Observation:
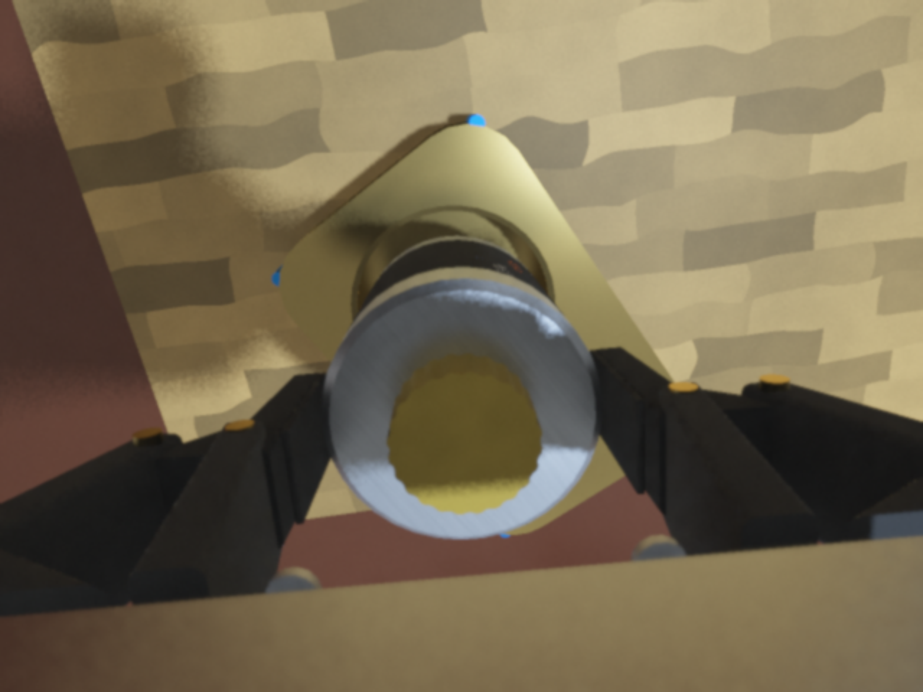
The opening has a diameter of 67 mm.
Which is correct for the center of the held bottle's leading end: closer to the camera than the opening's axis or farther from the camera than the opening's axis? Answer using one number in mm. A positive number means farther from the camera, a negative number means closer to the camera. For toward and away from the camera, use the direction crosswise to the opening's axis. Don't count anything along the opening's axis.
2.3
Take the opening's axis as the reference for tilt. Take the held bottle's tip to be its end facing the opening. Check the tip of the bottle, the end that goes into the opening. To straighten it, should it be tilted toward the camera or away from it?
Toward the camera
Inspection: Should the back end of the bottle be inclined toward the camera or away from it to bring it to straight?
The back end should be inclined 5° away from the camera.
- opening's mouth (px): (453, 308)
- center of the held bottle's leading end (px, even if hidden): (456, 327)
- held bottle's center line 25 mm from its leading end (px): (457, 349)
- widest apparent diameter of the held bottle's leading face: 169 px
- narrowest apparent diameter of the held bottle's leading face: 163 px
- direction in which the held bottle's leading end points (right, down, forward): [-0.03, -0.29, 0.96]
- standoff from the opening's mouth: 12.6 mm
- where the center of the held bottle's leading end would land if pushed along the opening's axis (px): (454, 314)
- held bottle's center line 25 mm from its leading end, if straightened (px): (458, 356)
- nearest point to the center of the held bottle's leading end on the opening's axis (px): (454, 320)
